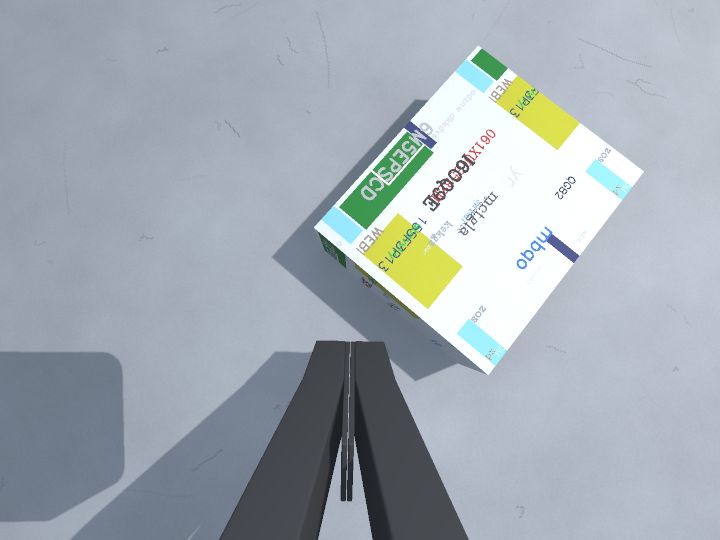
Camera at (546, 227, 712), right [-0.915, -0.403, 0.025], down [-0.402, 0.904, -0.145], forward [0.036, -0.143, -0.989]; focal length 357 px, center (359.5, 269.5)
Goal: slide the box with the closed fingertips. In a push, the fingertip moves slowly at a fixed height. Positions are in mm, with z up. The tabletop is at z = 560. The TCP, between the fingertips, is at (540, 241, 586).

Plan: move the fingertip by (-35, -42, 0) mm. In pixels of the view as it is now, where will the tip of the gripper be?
(487, 294)

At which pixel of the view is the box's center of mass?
(467, 213)

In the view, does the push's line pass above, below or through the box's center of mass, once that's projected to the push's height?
Below it

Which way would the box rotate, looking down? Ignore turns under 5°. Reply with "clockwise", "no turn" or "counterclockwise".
counterclockwise
